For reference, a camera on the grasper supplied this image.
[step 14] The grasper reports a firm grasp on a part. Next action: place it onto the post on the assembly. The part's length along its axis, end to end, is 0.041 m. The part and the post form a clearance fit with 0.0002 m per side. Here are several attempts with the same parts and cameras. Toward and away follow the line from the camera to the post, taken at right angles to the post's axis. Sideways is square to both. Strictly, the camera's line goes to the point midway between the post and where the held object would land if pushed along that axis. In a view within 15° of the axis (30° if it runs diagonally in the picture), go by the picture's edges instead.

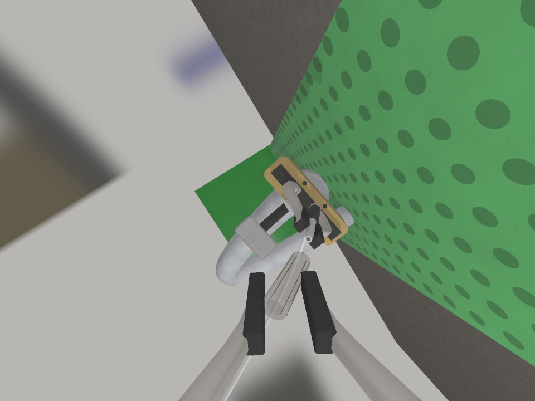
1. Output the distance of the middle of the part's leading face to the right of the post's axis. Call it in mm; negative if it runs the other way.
-1.8

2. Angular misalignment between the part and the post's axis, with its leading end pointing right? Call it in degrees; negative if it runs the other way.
7.3

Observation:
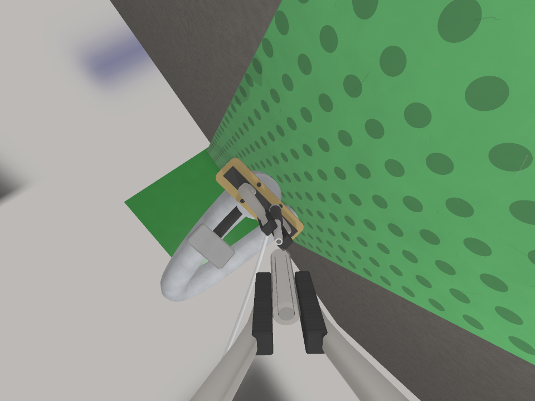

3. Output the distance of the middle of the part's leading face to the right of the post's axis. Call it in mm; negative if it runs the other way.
0.0

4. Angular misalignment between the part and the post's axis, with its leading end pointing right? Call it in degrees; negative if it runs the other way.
0.0

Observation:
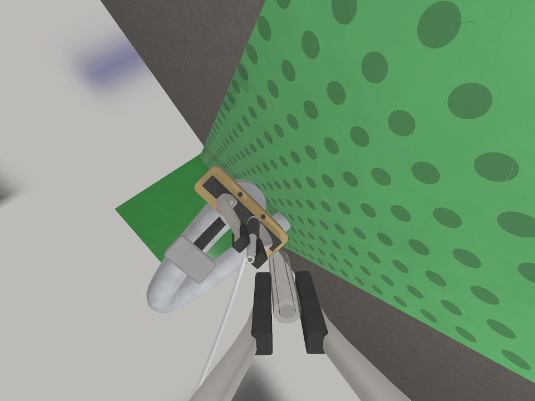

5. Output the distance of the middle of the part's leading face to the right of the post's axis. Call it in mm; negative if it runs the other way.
15.8

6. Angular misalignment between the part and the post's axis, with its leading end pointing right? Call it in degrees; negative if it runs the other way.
-1.2

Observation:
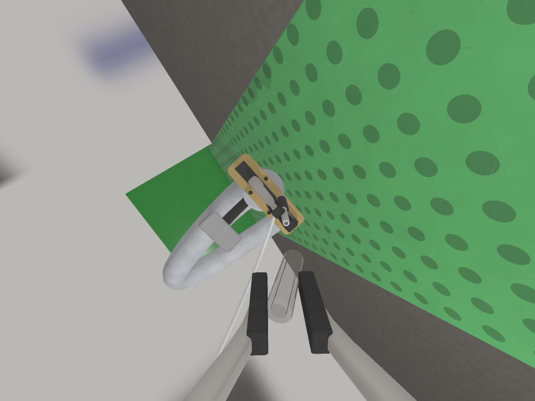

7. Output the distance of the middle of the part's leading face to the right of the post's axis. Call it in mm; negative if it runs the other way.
0.0

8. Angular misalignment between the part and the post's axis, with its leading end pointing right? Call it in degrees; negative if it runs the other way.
13.7

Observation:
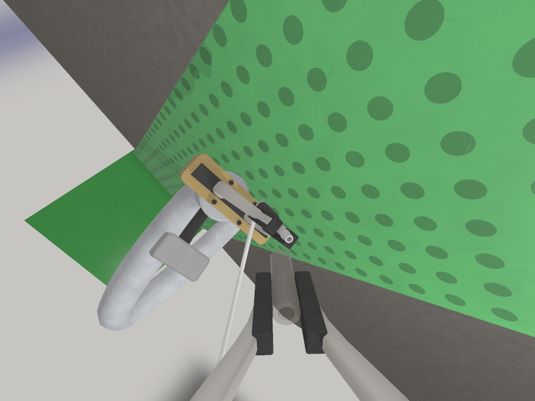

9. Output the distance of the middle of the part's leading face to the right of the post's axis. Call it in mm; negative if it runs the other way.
-10.0

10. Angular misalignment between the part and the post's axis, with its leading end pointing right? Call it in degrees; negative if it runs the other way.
13.6

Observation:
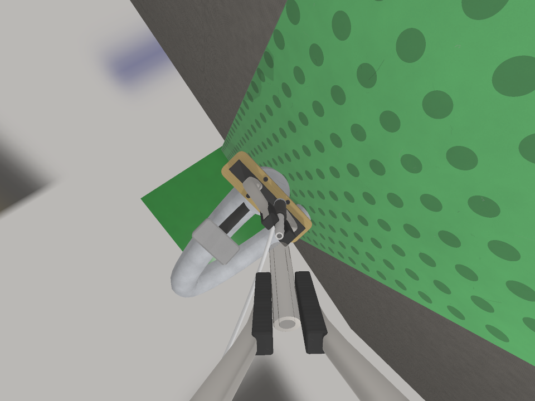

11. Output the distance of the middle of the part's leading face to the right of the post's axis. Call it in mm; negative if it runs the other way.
0.1

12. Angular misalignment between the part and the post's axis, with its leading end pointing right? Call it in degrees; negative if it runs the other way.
-5.3

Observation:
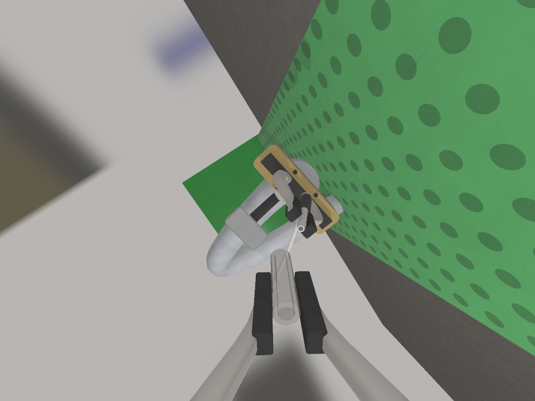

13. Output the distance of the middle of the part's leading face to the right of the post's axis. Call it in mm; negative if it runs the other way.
-7.9

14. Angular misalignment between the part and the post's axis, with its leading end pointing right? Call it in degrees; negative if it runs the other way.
-11.6

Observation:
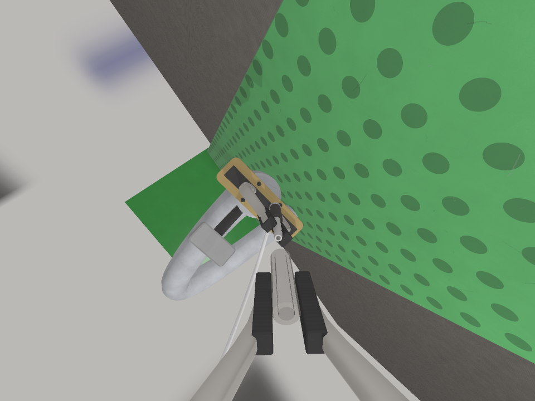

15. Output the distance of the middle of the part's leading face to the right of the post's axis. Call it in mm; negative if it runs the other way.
0.0

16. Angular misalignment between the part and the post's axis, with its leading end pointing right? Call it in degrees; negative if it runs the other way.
0.0
